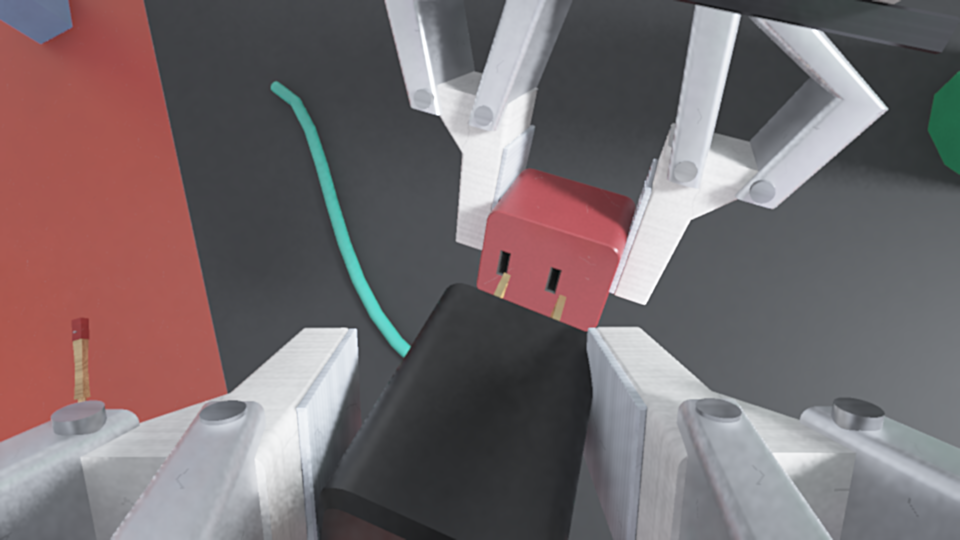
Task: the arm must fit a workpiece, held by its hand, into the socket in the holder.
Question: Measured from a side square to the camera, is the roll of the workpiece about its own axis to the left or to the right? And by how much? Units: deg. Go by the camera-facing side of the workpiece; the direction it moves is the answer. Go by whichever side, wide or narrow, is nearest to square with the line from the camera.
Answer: Right, 1°

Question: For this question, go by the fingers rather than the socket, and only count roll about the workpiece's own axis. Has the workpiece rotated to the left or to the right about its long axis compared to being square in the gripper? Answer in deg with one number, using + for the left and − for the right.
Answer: -14

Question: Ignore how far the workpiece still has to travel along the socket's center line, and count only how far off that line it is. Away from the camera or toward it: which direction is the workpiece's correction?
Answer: Away from the camera.

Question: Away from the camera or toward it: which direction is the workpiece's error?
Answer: Toward the camera.

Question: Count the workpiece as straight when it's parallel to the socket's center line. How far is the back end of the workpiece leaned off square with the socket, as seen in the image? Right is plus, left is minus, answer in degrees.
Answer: 3°

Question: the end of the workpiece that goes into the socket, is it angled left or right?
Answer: left

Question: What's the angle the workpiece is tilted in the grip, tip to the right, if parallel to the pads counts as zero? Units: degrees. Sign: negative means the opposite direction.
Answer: 18

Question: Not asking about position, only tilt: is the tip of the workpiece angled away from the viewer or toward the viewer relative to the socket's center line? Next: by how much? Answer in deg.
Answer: Away, 3°

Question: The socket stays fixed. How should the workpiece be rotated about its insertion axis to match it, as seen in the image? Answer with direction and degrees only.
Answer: counterclockwise 6 degrees

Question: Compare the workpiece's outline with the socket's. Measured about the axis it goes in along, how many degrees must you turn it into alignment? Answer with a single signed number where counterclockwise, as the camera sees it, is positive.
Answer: +6 degrees
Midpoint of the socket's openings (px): (527, 272)
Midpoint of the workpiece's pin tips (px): (531, 294)
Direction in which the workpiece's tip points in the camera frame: [0.30, -0.53, 0.79]
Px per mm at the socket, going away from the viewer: 3.2
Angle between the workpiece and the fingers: 27°
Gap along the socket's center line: 12 mm
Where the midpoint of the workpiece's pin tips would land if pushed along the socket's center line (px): (546, 264)
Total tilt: 5°
